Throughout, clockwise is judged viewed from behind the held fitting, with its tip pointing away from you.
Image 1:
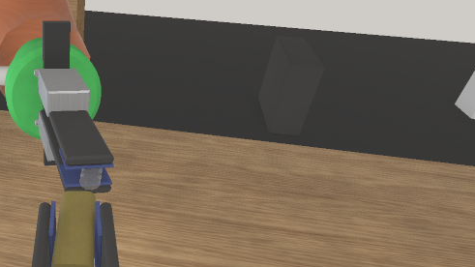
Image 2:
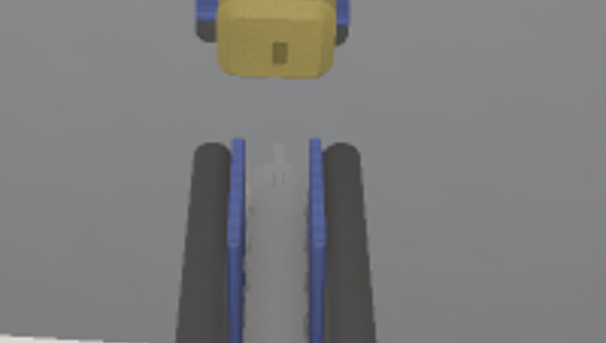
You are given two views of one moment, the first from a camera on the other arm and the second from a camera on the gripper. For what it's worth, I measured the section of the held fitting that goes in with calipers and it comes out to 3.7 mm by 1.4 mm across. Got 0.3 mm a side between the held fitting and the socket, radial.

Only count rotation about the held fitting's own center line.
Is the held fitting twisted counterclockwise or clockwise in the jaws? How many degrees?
0 degrees

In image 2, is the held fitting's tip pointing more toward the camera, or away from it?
Away
